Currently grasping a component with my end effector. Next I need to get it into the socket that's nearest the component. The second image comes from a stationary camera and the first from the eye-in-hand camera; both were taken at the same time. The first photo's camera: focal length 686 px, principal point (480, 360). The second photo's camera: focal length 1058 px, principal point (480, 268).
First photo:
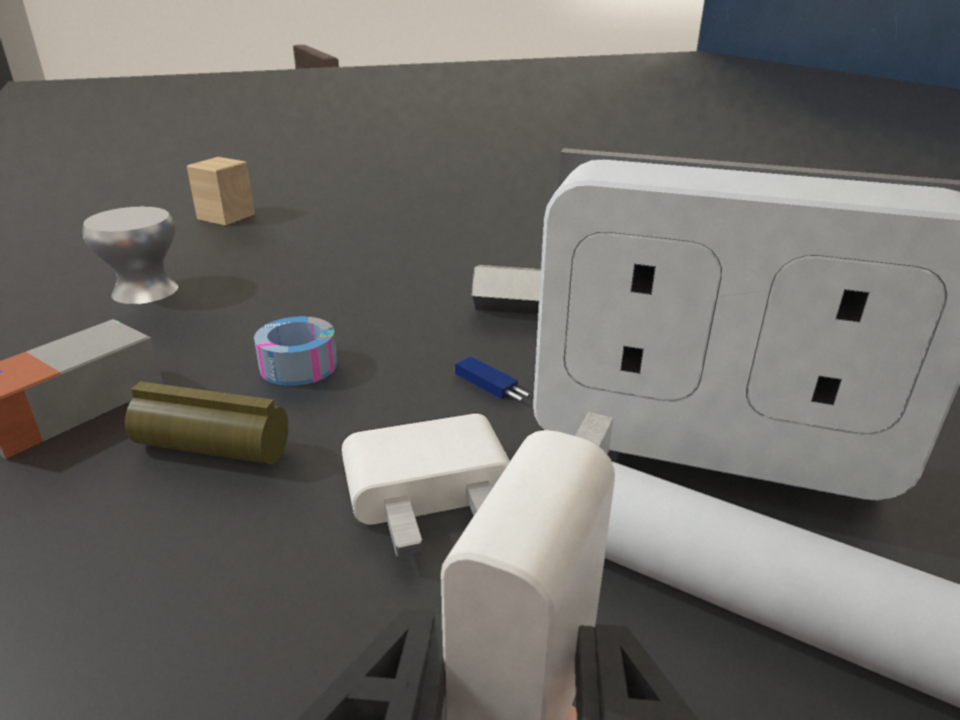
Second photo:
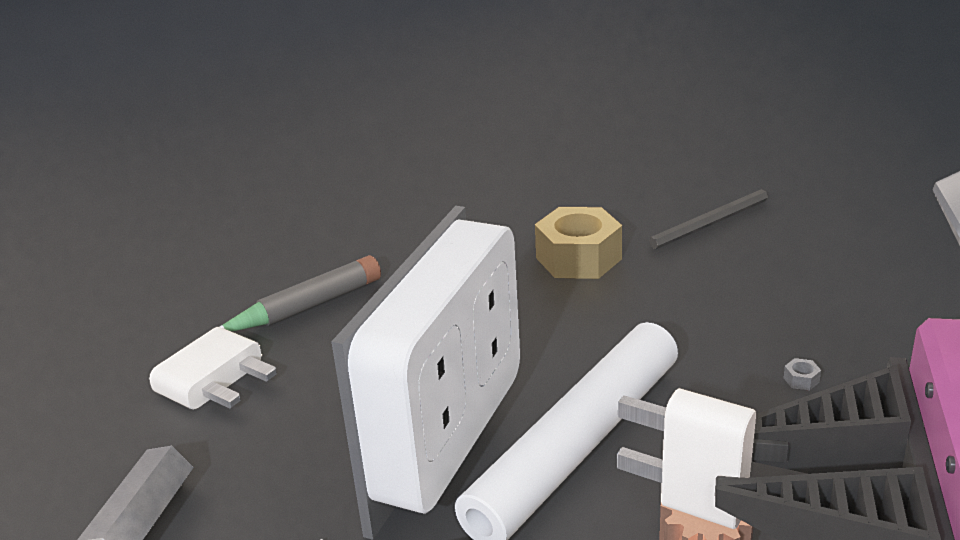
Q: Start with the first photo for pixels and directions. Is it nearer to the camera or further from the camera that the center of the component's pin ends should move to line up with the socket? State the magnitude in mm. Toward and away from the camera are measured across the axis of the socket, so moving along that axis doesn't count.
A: 0.0 mm
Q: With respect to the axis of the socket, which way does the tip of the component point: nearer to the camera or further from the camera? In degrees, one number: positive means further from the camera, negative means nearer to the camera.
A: -1
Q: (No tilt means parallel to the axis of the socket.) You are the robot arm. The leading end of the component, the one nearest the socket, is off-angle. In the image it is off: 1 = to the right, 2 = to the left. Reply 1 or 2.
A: 1
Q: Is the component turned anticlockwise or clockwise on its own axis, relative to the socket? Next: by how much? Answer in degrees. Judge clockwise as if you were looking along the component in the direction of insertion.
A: 0 deg
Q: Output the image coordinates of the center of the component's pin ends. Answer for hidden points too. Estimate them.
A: (593, 482)
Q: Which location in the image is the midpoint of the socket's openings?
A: (637, 320)
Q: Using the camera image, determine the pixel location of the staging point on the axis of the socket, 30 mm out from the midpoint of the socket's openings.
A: (620, 381)
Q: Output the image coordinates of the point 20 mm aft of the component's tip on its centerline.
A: (554, 564)
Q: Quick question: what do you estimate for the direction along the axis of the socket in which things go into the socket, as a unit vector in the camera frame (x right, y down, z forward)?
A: [0.30, -0.47, 0.83]
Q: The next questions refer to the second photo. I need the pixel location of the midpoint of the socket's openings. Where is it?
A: (443, 393)
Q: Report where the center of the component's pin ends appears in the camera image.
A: (619, 432)
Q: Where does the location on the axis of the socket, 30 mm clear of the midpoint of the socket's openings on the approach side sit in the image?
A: (522, 410)
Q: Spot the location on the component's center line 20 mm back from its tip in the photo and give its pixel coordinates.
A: (676, 449)
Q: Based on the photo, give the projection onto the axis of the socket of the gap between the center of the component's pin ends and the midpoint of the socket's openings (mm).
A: 64.1
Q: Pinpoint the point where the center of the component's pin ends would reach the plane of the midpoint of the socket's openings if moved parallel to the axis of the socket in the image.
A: (443, 393)
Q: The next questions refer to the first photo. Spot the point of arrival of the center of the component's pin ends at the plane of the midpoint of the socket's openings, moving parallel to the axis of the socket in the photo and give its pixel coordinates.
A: (637, 321)
